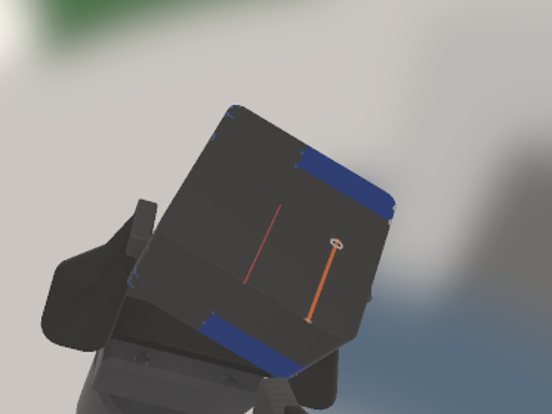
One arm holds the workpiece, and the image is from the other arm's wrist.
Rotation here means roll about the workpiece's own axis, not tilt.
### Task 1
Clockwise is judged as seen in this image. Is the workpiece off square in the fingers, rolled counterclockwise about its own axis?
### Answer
no
